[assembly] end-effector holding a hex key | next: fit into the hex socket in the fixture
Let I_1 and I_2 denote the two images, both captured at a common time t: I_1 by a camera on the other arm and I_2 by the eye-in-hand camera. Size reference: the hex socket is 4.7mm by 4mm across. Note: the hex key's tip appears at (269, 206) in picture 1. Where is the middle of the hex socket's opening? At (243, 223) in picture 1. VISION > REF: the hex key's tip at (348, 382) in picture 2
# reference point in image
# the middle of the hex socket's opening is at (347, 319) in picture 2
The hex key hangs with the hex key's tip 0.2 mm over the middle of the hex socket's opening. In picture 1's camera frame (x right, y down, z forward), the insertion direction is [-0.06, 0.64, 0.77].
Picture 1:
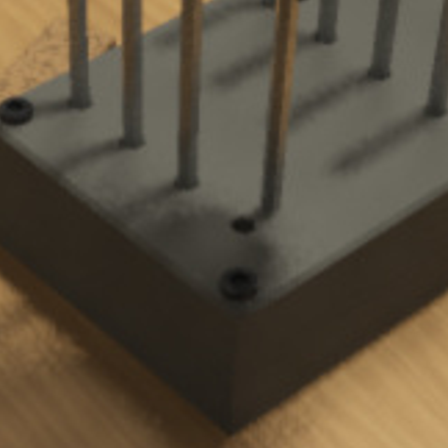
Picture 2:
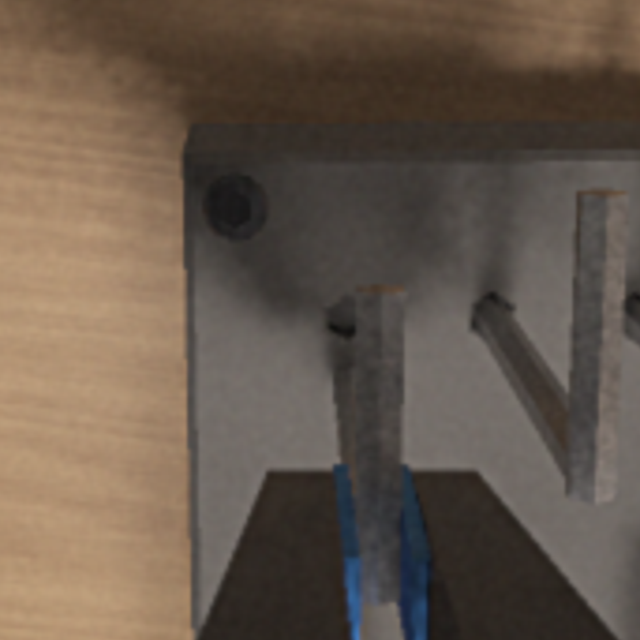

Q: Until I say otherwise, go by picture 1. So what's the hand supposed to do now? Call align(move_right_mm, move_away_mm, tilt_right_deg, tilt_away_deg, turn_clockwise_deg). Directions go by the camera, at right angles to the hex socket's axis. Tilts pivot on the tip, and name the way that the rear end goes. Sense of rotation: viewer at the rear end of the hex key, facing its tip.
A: align(-4.6, -5.1, 0, 1, 0)
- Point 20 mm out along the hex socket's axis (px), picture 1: (249, 135)
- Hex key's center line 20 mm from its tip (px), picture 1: (277, 119)
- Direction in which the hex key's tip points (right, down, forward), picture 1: [-0.07, 0.62, 0.78]
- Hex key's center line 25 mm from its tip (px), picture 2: (357, 444)
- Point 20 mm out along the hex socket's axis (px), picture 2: (358, 363)
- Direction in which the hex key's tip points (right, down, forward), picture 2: [0.00, -0.25, 0.97]
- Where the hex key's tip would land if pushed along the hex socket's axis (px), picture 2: (348, 382)
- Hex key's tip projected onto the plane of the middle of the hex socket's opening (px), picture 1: (269, 207)
